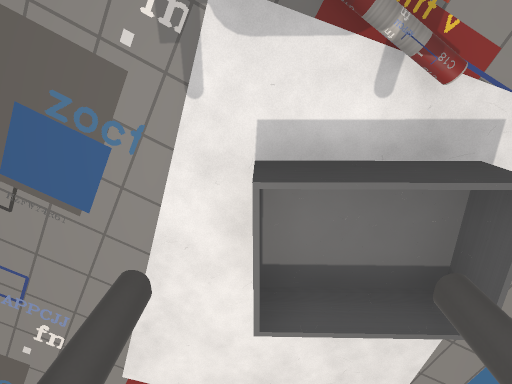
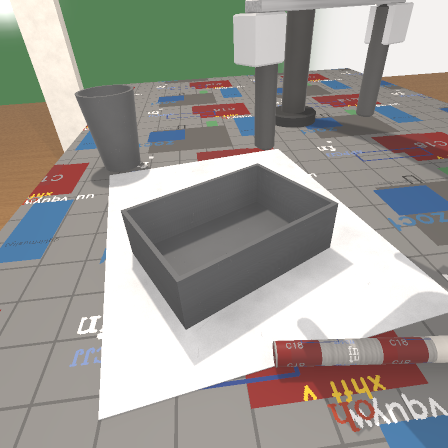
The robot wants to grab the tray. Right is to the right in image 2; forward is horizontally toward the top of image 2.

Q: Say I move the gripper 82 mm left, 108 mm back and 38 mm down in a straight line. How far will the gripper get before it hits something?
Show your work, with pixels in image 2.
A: Path of the gripper's tip: [319, 129] to [213, 263]
Height above the table: 114 mm to 76 mm
Nothing is in the way.
Answer: All the way
